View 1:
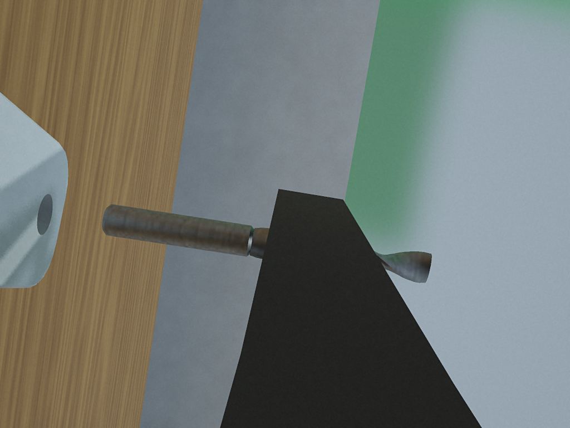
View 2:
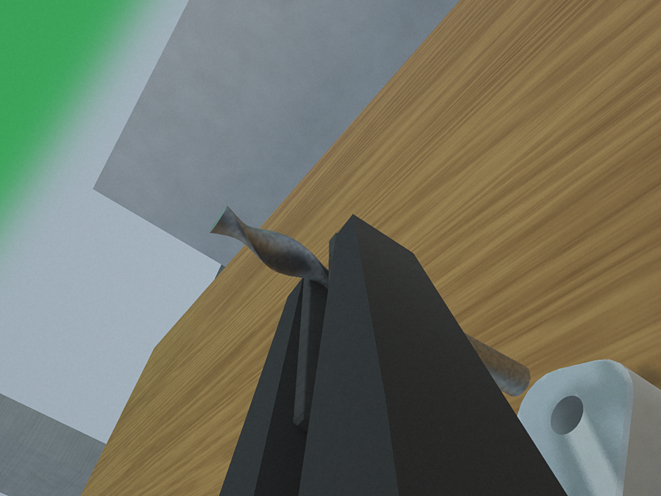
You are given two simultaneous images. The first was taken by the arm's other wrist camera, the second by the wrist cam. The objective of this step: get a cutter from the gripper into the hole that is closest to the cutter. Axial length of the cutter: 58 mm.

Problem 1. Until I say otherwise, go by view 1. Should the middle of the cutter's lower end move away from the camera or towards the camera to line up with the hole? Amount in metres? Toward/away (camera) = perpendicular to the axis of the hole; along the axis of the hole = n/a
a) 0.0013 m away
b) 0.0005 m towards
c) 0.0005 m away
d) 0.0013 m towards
d

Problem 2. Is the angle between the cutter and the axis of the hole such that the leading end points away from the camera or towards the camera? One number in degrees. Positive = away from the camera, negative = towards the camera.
+3
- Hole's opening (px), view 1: (45, 214)
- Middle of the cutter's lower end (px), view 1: (106, 219)
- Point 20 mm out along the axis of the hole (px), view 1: (161, 232)
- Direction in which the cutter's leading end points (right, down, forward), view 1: [-0.99, -0.15, -0.02]
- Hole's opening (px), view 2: (566, 414)
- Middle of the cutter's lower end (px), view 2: (520, 382)
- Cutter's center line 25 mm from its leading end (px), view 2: (401, 318)
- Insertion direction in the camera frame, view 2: [0.82, 0.51, 0.26]
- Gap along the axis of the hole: 0.0100 m
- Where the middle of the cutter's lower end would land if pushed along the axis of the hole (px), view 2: (563, 409)
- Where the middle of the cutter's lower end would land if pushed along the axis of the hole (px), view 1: (48, 210)

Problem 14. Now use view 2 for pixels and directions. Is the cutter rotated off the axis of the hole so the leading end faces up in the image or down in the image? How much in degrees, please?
3° up

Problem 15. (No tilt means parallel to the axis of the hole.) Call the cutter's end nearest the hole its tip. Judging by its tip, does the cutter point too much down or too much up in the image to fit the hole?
up

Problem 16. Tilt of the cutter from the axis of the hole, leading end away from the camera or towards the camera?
Away

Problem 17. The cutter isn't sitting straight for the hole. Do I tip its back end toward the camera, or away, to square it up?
Away
